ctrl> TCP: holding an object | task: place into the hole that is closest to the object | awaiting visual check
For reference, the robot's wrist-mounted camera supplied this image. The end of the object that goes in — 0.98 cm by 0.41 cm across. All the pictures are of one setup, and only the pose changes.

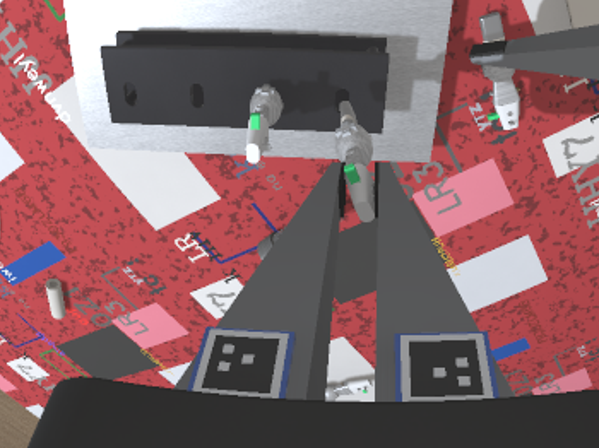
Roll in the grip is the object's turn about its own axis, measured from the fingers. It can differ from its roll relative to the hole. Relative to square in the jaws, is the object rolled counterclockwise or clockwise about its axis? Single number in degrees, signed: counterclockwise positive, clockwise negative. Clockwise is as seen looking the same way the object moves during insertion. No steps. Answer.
19

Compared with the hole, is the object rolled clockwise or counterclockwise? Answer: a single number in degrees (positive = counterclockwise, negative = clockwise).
24

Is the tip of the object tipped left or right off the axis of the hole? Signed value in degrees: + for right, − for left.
-5

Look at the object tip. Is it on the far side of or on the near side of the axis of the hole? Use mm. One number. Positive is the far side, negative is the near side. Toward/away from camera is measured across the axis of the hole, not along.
-4.1

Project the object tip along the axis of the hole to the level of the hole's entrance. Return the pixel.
[347, 92]

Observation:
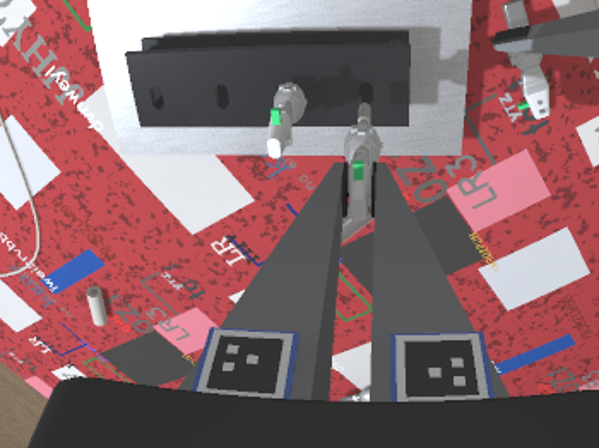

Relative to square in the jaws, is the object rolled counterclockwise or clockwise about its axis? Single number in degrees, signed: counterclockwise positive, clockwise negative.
0

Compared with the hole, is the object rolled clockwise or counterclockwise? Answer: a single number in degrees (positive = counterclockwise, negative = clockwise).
0

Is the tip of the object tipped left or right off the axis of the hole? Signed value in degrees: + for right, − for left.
0

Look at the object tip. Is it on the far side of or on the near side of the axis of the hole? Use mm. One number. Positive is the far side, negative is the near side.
0.0

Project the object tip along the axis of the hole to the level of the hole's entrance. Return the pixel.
[366, 95]

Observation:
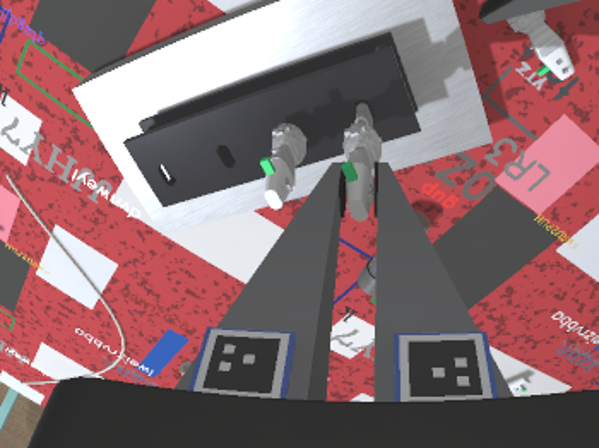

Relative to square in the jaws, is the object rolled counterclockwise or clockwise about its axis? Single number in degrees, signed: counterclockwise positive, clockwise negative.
19

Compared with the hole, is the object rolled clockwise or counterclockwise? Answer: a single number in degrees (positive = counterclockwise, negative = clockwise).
0

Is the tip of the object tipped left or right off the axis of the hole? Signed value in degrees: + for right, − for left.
0

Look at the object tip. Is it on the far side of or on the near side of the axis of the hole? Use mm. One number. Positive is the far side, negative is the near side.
0.3

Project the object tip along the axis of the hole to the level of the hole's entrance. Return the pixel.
[365, 113]

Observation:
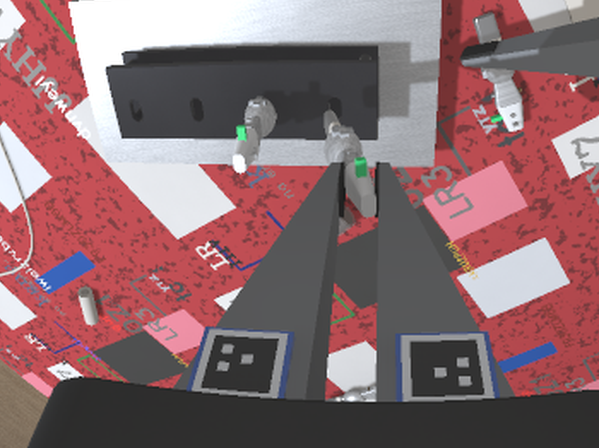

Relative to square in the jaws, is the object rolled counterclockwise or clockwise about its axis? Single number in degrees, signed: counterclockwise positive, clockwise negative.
1

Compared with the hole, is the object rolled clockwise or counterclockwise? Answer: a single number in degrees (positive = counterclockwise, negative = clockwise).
0

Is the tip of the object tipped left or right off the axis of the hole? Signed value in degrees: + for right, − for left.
-15

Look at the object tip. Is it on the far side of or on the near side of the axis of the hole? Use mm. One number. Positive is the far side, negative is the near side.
-4.5

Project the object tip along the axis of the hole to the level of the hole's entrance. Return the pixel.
[334, 99]

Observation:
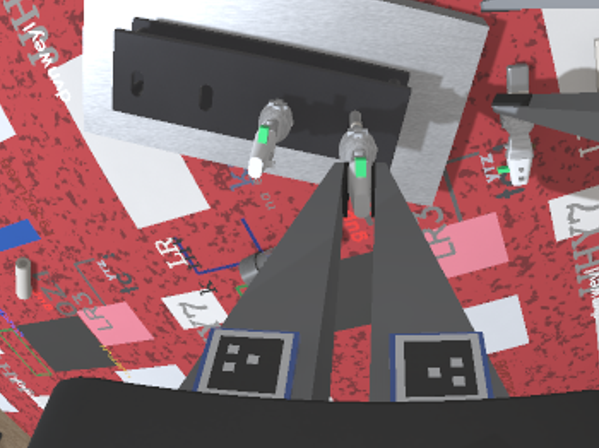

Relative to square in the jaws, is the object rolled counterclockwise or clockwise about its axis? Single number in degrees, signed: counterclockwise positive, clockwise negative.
-1

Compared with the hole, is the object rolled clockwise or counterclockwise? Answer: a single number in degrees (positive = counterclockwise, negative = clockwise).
12

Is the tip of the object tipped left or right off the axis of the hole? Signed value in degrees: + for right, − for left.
-5

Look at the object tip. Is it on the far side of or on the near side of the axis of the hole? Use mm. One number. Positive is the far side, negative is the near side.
-4.6

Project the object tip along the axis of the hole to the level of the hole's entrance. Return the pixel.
[355, 118]

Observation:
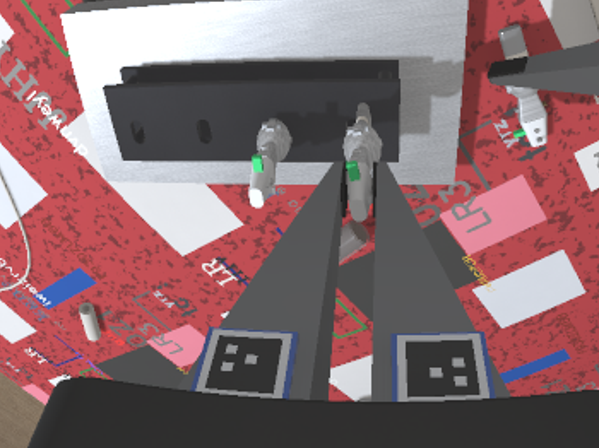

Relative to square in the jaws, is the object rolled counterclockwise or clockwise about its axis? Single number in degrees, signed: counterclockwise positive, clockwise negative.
10

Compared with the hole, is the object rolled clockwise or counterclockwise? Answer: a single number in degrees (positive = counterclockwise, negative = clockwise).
10

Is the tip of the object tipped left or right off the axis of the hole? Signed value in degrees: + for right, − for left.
0

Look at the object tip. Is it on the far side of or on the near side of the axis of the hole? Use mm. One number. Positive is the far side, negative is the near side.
-8.3

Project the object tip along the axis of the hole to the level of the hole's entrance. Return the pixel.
[364, 113]

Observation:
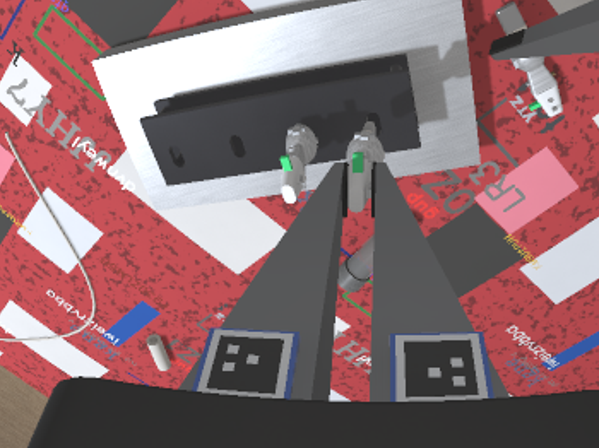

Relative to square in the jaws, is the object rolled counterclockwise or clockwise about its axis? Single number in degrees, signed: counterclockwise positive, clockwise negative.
0

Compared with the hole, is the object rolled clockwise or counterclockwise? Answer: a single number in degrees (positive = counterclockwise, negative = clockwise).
-10

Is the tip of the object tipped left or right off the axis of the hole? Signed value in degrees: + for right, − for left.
3

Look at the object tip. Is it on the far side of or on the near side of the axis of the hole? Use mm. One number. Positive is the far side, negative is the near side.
-4.7

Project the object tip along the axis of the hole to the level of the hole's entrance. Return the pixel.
[370, 114]
